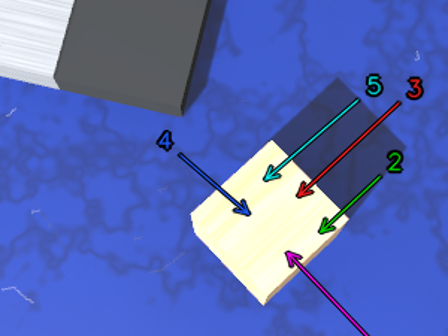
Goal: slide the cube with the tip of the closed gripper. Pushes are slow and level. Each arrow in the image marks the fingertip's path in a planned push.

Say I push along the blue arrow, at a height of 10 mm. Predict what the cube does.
It slides along with almost no turn.
